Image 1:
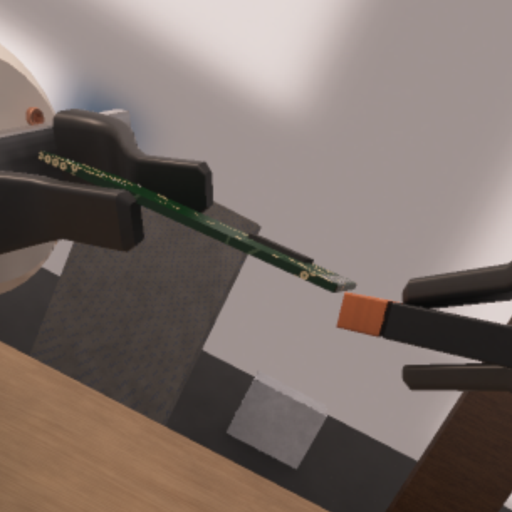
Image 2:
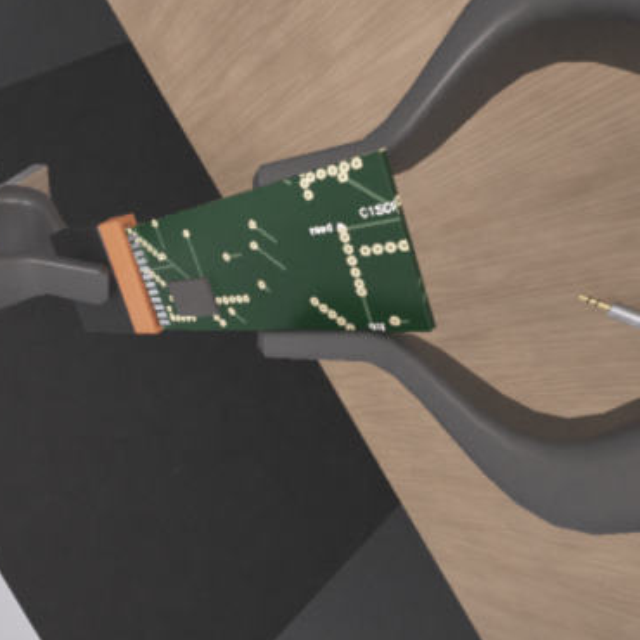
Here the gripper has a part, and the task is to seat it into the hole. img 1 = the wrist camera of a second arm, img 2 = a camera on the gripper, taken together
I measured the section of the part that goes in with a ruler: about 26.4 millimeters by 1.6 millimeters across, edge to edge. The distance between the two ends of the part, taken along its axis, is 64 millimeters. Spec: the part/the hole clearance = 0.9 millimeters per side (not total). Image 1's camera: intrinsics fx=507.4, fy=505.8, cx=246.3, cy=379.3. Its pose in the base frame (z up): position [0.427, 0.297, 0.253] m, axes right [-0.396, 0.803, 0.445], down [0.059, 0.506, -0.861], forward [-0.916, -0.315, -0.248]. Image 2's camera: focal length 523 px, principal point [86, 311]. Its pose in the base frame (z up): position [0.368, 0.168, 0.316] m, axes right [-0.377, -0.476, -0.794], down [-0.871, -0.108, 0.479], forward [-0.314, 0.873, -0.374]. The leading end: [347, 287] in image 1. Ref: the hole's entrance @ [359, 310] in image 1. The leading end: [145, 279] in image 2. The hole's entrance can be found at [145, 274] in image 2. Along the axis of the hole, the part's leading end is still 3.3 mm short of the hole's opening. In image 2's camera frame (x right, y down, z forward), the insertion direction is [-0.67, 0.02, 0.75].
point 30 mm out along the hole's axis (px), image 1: [222, 280]
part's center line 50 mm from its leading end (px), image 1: [132, 191]
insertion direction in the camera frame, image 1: [0.89, 0.26, -0.37]
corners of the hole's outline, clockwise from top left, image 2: [122, 224], [131, 219], [165, 321], [157, 327]
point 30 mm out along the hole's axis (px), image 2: [251, 264]
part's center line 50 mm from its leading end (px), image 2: [323, 254]
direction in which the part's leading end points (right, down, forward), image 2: [-0.47, 0.03, 0.88]
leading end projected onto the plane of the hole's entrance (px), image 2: [135, 280]
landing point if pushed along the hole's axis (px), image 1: [364, 291]
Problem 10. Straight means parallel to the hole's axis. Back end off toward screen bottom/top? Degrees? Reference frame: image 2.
Toward screen top, 2°
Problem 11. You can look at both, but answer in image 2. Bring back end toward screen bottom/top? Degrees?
Toward screen bottom, 2°
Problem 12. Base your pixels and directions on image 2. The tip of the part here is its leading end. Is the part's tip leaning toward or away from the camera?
It's leaning away from the camera.
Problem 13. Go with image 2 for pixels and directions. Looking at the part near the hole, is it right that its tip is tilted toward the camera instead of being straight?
No
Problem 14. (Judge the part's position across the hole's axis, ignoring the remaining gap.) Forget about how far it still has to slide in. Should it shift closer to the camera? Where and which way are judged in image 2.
No
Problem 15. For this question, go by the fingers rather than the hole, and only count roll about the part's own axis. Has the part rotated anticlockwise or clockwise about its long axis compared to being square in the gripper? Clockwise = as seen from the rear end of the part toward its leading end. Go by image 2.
anticlockwise
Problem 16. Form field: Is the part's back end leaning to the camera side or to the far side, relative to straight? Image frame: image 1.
The back end leans 7° to the camera side.
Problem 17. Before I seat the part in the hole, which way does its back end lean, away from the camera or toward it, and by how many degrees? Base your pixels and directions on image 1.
Toward the camera, by 7 degrees.
